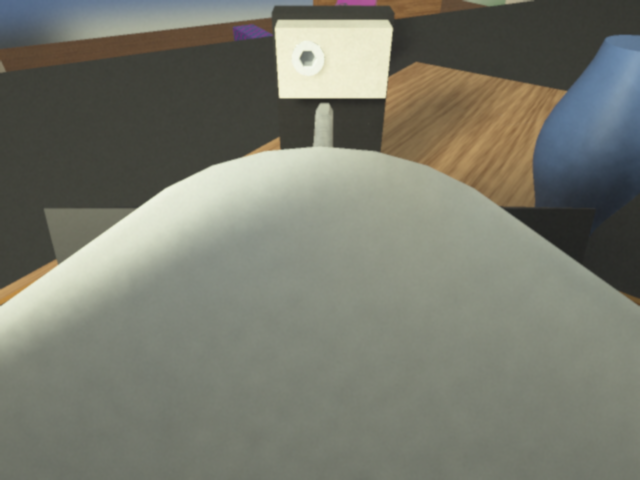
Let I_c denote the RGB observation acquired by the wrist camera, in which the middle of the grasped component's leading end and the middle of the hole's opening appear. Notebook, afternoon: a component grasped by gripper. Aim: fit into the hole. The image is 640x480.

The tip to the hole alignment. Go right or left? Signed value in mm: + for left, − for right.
8

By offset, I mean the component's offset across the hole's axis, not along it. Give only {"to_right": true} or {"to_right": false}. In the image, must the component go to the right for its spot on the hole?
{"to_right": false}

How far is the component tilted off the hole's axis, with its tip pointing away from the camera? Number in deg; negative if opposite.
-2

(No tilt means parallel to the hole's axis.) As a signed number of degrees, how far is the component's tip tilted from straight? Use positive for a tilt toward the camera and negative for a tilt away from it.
+2°

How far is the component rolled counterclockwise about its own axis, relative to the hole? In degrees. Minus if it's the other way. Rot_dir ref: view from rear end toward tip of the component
0

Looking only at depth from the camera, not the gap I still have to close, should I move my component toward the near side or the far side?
Toward the near side.
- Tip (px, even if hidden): (324, 110)
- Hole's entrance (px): (308, 59)
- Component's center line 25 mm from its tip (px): (323, 140)
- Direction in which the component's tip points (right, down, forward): [0.02, -0.66, 0.75]
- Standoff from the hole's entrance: 38 mm
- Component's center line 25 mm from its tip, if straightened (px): (325, 138)
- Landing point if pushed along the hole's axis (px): (323, 78)
